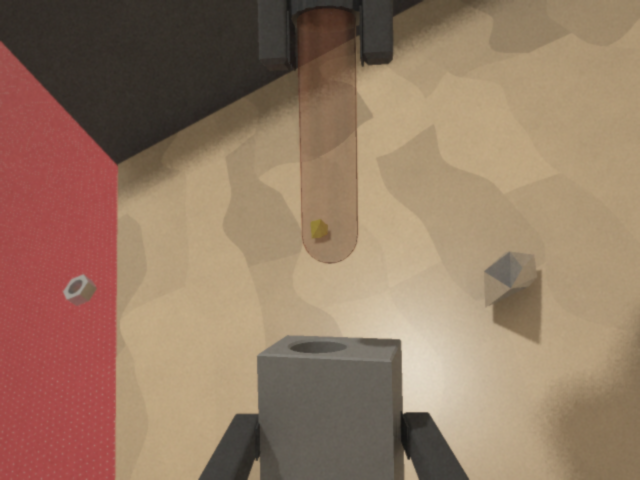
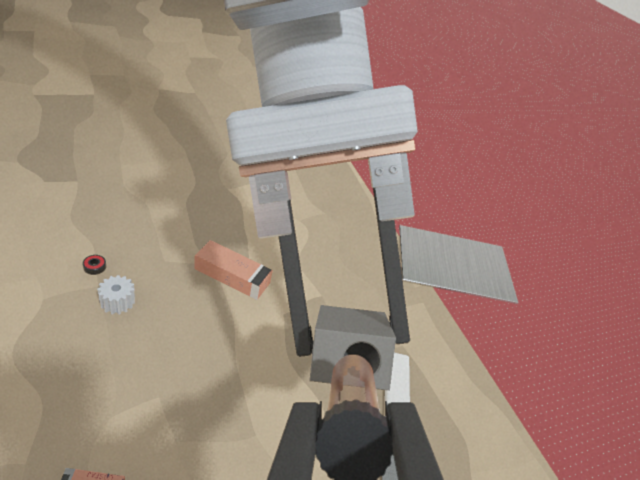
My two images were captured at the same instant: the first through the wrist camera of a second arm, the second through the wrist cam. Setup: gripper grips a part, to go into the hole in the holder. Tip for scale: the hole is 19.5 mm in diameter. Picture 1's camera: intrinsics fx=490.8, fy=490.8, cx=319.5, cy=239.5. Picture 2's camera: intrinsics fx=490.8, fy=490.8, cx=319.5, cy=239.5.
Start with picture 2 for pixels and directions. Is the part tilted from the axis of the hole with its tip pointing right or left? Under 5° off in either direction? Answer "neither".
neither
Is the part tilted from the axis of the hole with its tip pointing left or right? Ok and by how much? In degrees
right, 1°
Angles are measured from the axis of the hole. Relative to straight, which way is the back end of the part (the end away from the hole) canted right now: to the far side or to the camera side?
Camera side
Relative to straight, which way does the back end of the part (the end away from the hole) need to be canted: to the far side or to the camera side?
Far side
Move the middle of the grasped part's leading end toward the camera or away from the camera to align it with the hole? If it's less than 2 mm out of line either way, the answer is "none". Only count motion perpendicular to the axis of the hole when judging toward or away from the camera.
away
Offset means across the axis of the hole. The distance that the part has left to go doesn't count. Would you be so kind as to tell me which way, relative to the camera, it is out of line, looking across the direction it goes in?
Toward the camera
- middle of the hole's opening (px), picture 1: (318, 345)
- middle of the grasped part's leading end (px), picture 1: (330, 263)
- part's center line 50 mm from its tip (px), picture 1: (327, 108)
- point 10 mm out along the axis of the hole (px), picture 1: (317, 316)
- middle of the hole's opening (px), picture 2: (361, 360)
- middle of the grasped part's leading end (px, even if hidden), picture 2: (352, 370)
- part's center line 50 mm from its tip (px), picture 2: (353, 406)
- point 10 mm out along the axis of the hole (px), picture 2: (362, 366)
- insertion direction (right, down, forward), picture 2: [0.05, -0.05, 1.00]
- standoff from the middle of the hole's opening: 28.3 mm
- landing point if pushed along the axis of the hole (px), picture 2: (351, 353)
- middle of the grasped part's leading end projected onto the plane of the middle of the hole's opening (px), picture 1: (332, 348)
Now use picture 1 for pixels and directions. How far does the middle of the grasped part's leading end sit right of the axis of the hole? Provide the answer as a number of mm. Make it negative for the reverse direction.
4.6
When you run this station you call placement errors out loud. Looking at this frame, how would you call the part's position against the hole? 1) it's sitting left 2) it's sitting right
2
